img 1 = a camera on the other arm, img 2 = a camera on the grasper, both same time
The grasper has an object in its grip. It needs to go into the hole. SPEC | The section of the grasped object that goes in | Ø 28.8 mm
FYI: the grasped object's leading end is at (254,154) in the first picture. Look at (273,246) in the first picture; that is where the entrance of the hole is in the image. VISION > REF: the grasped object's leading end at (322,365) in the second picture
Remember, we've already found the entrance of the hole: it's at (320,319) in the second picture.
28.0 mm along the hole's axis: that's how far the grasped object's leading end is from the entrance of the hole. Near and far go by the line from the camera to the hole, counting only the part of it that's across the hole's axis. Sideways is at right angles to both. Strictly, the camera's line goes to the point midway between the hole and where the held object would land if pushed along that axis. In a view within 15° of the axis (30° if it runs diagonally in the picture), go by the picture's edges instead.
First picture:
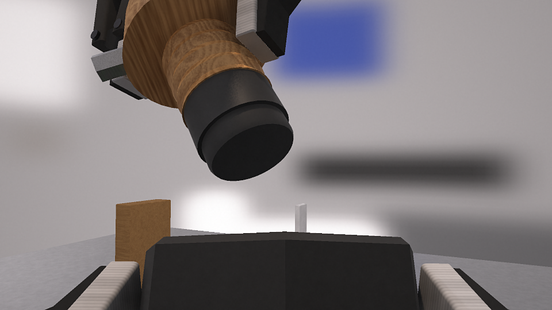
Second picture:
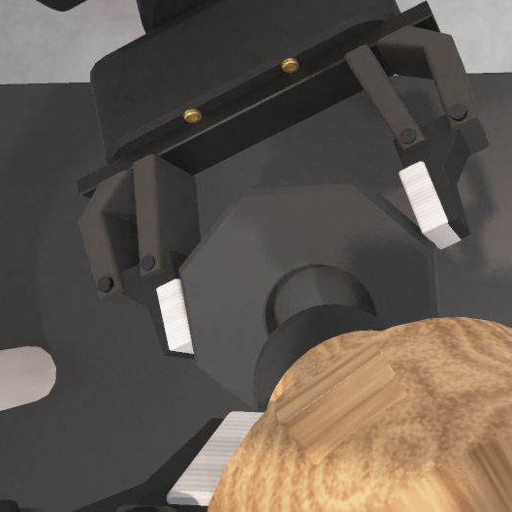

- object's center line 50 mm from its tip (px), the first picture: (204,55)
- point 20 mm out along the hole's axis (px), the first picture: (274,176)
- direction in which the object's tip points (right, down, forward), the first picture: [0.42, 0.76, -0.50]
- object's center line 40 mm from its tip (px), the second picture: (392,468)
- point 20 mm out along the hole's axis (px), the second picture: (300,350)
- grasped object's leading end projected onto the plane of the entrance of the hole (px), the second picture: (347,319)
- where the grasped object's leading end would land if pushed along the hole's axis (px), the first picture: (251,247)
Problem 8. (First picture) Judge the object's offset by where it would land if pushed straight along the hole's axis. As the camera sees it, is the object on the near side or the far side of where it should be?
the far side
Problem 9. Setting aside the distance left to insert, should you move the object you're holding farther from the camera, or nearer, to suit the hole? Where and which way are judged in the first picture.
Nearer
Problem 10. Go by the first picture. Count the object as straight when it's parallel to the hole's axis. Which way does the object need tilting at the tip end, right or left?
Left
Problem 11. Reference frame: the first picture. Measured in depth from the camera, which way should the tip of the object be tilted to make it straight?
Away from the camera
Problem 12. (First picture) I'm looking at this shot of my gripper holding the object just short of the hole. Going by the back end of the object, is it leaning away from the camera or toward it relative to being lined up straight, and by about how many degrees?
Away from the camera, 16°
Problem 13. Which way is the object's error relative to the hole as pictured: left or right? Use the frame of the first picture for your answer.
Left
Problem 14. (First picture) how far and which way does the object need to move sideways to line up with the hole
6.2 mm right
